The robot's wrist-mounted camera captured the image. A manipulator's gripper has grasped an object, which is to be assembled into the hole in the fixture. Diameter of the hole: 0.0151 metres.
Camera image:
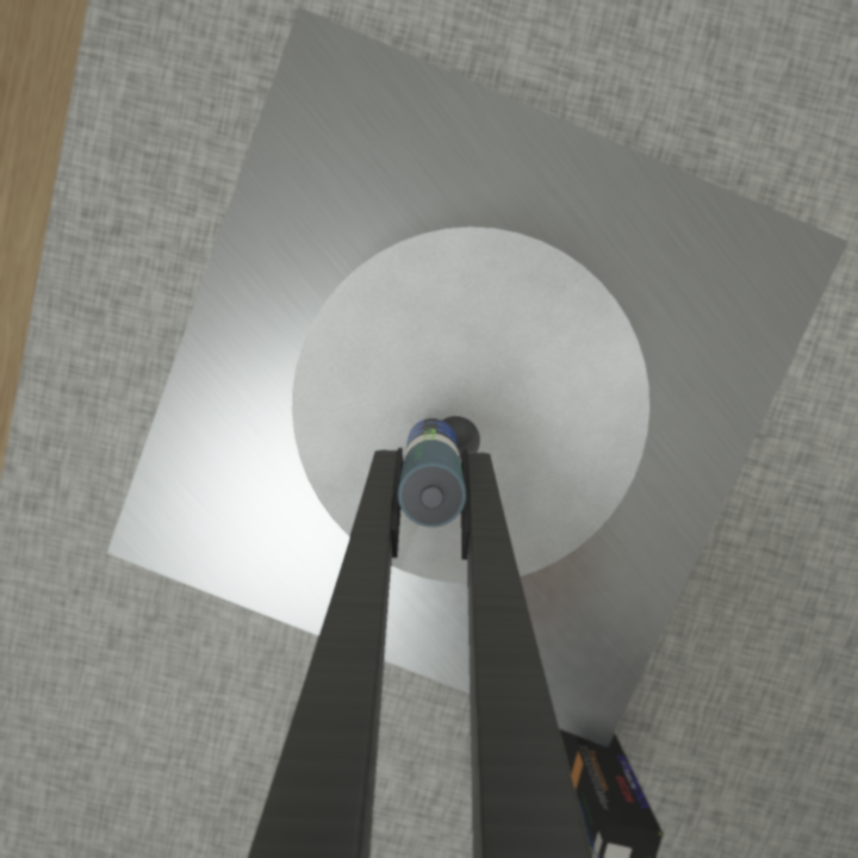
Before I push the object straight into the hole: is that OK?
No. Swing the object's rear end 5° up in the image, pivoting on its tip. Shift the object 7.2 mm right and 0.7 mm down in the image. Then push it straight in.
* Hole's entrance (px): (455, 440)
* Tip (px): (431, 441)
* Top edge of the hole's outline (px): (455, 415)
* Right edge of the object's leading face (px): (456, 441)
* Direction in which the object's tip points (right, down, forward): [0.00, -0.21, 0.98]
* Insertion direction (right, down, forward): [0.01, -0.12, 0.99]

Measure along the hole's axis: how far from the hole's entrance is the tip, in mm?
Unclear when looking along the axis: roughly 0 to 14 mm. A look from the side would settle it.
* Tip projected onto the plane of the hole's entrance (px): (431, 438)
